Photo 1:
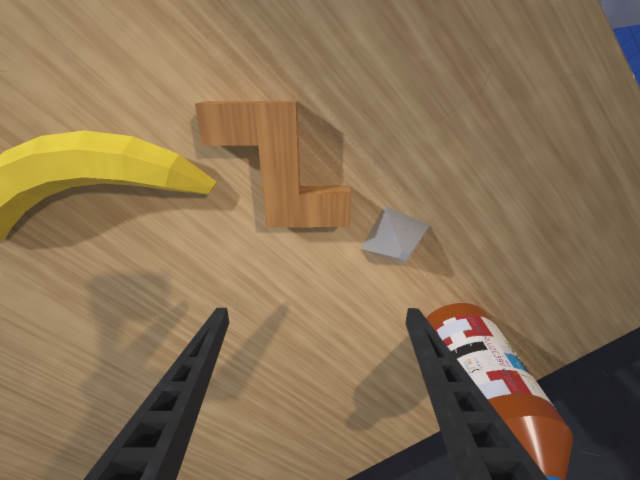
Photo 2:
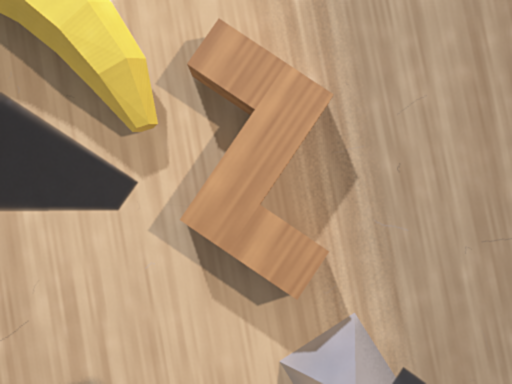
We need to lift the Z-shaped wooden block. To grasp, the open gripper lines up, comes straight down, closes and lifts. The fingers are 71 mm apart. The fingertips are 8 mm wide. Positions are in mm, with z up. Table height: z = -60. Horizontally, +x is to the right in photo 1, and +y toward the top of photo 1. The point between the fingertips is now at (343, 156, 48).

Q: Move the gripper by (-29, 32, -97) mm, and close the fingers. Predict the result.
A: It's held firmly, and lifts cleanly.
